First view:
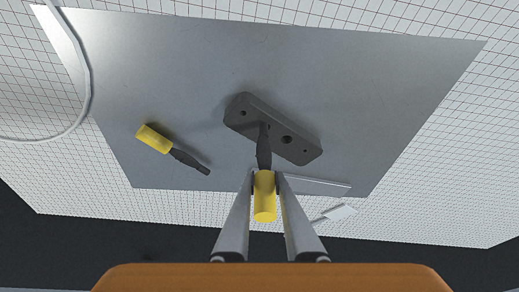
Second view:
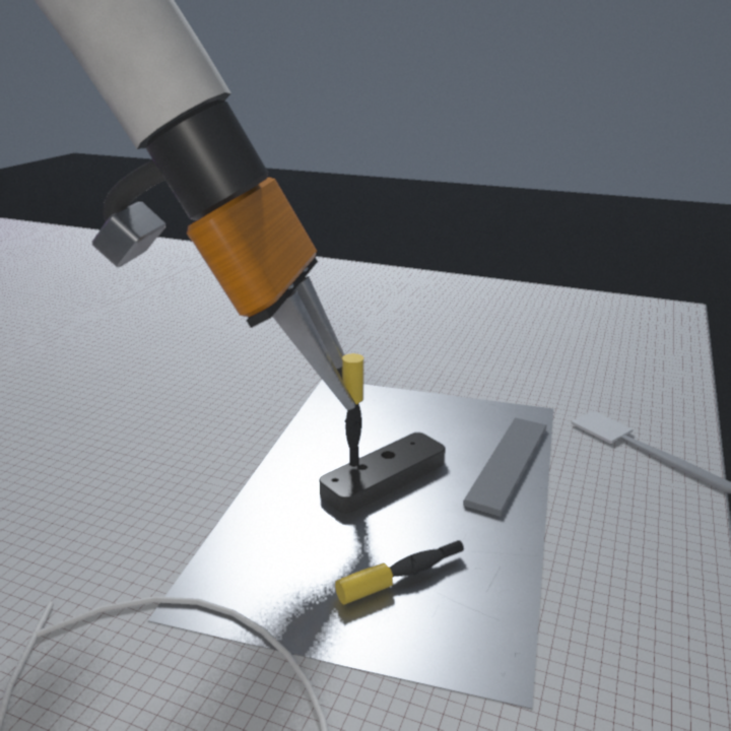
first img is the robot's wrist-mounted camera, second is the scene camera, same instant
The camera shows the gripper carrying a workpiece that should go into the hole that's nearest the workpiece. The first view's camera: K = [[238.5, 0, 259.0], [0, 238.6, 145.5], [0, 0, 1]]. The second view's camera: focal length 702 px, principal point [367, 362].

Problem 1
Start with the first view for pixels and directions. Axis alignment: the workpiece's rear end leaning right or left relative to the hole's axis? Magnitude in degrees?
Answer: 0°
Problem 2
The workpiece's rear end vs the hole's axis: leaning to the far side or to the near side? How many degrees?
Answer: 0°
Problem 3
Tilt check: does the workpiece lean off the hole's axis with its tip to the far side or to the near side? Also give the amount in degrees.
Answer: 0°
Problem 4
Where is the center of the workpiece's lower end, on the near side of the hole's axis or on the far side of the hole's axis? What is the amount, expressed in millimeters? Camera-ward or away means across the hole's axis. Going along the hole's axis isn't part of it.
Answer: Near side, 5.7 mm
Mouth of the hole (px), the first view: [266, 127]
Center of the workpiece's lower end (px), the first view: [263, 124]
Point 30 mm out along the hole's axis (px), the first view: [266, 152]
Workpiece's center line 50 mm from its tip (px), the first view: [264, 172]
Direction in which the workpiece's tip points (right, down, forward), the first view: [0.00, -0.73, 0.68]
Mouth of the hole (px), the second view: [362, 467]
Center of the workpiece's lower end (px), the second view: [354, 464]
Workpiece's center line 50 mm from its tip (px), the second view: [353, 403]
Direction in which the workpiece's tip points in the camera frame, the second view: [0.00, 0.90, 0.44]
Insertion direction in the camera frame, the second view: [0.00, 0.90, 0.44]
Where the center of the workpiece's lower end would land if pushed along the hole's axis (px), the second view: [354, 468]
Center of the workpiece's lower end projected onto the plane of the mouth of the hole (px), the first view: [263, 122]
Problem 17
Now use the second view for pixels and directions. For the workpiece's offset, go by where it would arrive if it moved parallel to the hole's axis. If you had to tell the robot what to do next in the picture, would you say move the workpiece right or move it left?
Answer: I'd say move it right.
